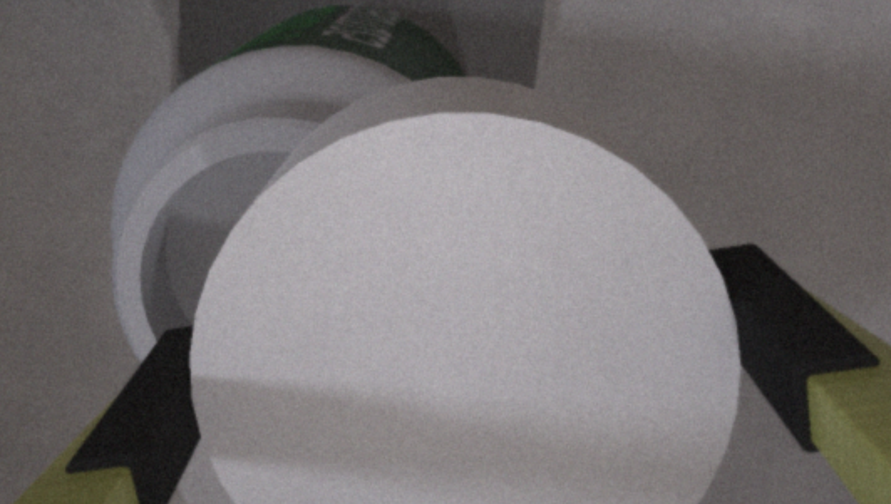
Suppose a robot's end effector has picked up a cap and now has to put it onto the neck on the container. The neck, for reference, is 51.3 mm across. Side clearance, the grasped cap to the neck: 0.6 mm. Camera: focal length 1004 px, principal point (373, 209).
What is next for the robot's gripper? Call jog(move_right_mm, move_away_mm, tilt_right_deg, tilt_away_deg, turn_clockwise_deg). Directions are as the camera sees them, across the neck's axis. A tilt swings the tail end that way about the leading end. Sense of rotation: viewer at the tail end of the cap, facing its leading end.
jog(-24.1, 10.3, 0, 2, 0)
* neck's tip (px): (280, 289)
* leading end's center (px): (456, 291)
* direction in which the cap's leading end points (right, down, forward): [0.07, -0.25, 0.97]
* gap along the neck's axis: 12 mm
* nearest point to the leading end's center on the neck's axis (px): (266, 320)
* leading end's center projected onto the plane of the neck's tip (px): (455, 262)
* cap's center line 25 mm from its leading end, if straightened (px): (457, 372)
